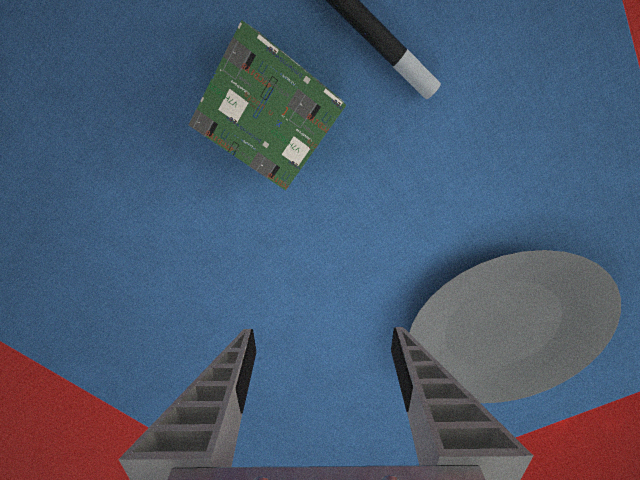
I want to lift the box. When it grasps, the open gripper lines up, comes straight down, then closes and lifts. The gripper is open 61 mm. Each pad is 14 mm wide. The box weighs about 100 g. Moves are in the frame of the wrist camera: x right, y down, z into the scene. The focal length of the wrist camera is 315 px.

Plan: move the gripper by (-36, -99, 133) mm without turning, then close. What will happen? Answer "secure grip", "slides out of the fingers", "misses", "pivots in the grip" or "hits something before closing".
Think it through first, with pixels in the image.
Open fingertips: (245, 177) and (315, 176)
Their height above the table: 39 mm
Way in: clear.
The fingers overlap it by 18 mm from their tips.
They meet a corner or a slope.
That's too steep for friction to hold.
Answer: slides out of the fingers

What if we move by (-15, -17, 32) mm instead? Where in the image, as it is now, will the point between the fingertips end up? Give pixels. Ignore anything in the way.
(294, 290)

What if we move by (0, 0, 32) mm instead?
(323, 321)

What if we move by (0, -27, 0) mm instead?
(323, 279)

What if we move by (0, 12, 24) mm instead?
(322, 348)

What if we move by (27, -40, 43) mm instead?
(368, 247)

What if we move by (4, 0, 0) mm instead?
(331, 339)

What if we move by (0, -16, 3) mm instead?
(323, 303)

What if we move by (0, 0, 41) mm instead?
(322, 317)
